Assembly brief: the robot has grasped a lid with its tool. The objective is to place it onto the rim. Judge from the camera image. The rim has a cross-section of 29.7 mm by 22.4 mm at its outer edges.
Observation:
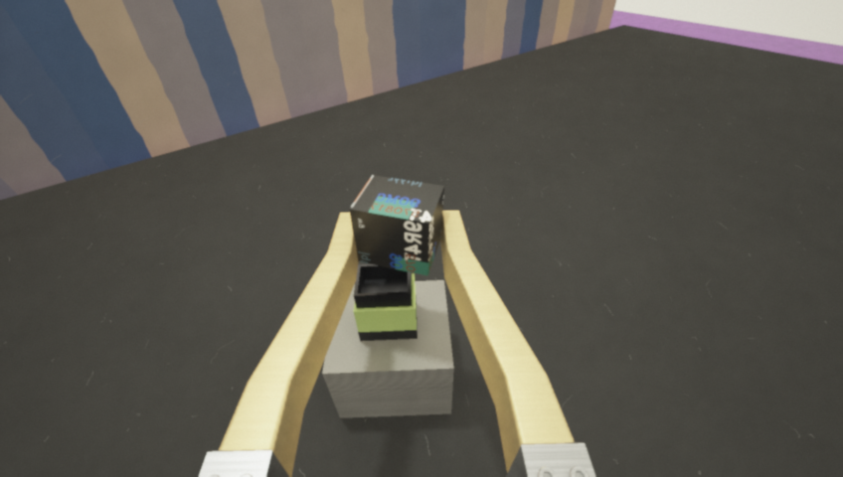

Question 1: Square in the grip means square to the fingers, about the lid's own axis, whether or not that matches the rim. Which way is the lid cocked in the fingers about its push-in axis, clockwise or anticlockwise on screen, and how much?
clockwise, 17°

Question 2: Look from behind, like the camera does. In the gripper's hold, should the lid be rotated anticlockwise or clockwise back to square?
It should be rotated anticlockwise by 17 degrees.

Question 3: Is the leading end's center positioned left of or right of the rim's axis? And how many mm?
right, 10.7 mm

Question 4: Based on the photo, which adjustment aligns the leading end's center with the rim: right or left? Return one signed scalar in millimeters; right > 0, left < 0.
-10.7

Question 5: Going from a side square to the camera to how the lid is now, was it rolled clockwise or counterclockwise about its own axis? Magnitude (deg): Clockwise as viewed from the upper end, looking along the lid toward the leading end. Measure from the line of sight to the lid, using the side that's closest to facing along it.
clockwise, 19°

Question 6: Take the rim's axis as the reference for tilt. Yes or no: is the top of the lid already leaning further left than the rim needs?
no

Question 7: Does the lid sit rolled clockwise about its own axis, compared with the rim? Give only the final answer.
yes

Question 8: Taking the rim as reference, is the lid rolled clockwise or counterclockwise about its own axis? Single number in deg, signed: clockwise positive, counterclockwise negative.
17

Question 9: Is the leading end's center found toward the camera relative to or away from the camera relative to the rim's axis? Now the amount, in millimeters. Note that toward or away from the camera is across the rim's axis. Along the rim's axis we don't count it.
away, 0.6 mm

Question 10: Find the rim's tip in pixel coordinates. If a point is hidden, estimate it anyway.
[383, 278]

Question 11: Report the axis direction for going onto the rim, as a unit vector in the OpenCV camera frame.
[0.05, 0.75, 0.66]

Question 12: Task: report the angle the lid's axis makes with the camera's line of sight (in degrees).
47°

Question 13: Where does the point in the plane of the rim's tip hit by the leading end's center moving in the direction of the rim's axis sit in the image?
[402, 275]

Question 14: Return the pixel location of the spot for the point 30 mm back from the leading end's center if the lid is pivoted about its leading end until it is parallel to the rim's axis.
[396, 200]

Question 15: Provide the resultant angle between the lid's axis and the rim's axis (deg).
2°
